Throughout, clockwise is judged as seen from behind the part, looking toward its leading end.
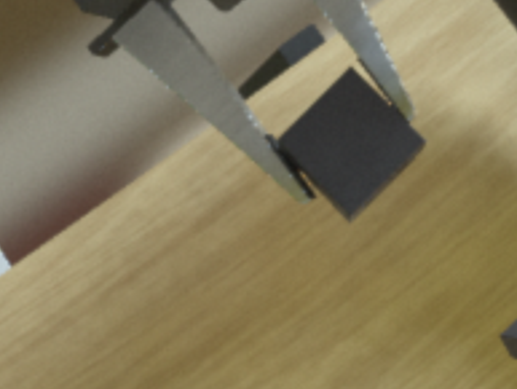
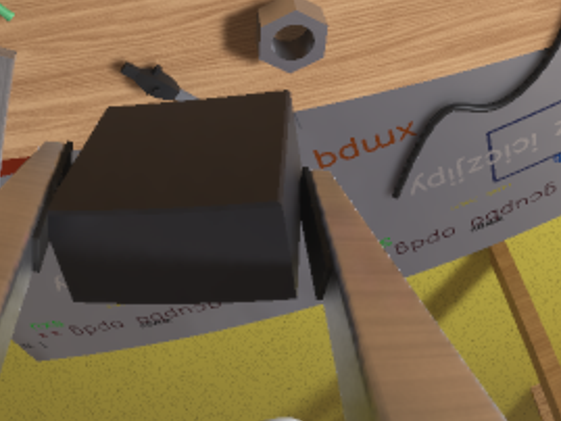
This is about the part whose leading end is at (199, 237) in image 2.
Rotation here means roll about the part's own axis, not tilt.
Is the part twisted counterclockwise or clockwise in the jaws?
Clockwise
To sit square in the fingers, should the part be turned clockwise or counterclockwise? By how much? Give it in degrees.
Counterclockwise, 9°
